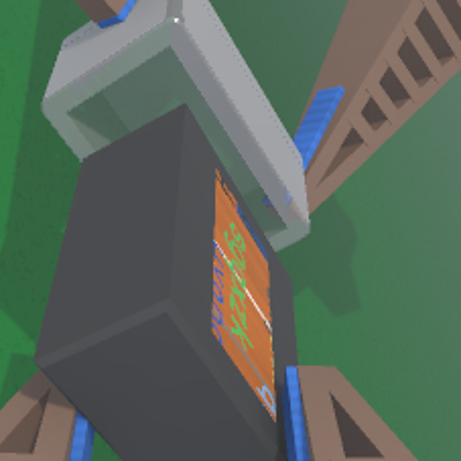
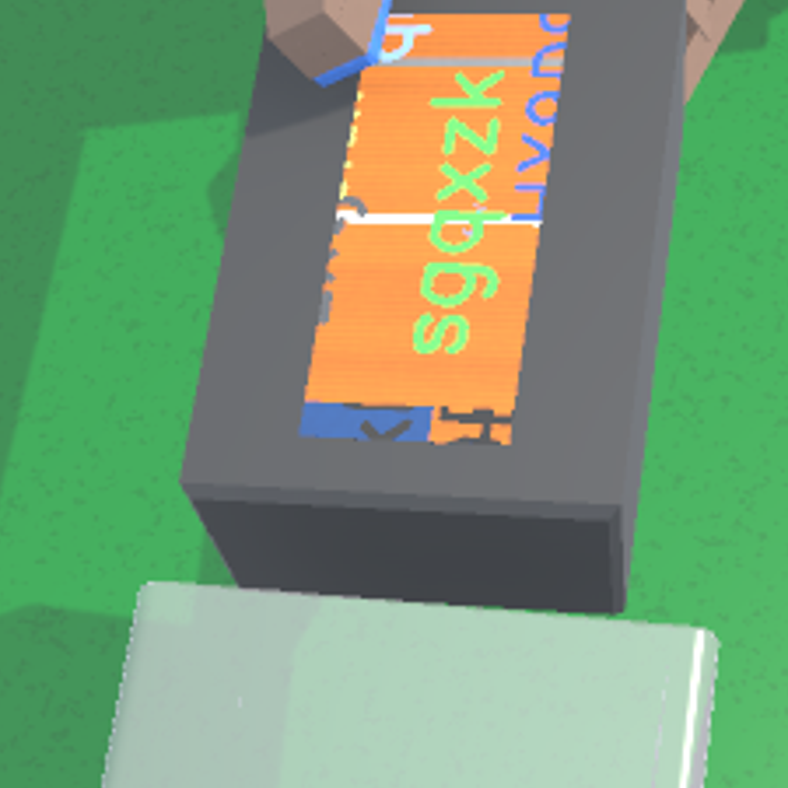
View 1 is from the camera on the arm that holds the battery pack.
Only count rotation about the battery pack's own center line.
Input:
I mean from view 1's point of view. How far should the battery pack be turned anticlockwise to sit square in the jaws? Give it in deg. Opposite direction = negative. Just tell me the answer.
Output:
-31

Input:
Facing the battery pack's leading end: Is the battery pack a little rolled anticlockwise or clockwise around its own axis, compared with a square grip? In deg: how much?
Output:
Clockwise, 31 degrees

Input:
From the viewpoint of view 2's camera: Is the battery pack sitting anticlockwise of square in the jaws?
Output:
No
